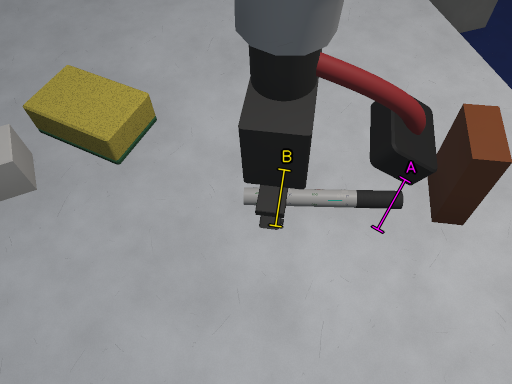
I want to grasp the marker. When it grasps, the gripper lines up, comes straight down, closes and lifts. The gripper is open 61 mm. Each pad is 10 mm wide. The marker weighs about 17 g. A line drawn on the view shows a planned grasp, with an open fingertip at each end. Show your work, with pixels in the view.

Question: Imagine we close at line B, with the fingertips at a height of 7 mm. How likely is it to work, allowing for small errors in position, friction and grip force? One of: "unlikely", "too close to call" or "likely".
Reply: Open fingertips: [275, 225] and [284, 169]
Way in: clear.
The fingers overlap it by 9 mm from their tips.
Width at the pads: 16 mm
Once gripped, the pads press on it about 5° from head-on.
Weight: about 17 g
Center of mass: [322, 198], 38 mm horizontally from the middle of where it's gripped
The pads can hold that.
Answer: likely
